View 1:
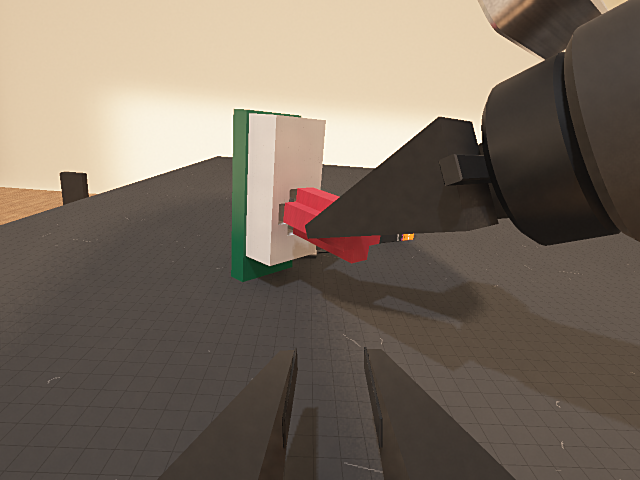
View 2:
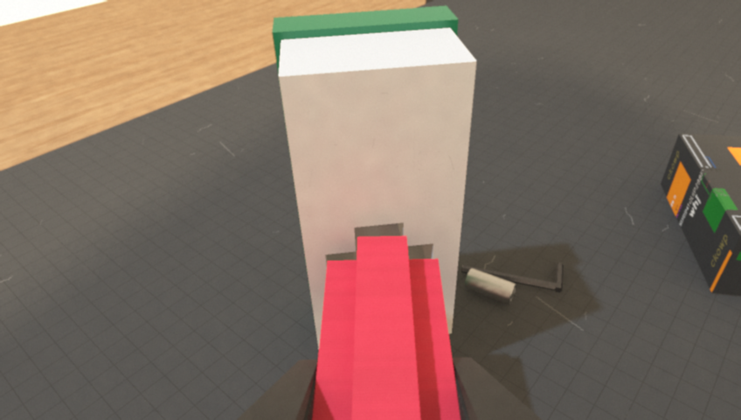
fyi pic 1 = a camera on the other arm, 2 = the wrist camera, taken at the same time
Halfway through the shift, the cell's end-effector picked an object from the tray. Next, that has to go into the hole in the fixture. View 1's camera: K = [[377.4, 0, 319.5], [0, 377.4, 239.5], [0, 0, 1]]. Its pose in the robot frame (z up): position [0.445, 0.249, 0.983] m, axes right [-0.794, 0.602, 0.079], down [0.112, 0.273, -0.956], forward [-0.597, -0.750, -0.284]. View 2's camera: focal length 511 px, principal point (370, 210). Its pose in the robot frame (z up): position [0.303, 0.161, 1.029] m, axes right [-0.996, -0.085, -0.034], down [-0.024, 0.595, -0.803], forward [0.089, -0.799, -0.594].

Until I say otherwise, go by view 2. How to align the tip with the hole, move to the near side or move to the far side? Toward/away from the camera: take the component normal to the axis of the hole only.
Far side
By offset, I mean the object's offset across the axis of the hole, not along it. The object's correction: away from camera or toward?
Away from the camera.
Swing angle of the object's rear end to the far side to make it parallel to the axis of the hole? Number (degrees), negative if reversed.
-3
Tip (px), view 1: (302, 210)
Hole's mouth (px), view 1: (295, 211)
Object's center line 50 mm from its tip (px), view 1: (361, 235)
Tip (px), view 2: (383, 275)
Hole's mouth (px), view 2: (380, 266)
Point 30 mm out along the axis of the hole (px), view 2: (397, 354)
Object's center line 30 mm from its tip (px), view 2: (385, 375)
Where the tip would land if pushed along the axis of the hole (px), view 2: (380, 261)
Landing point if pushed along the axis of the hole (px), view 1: (296, 208)
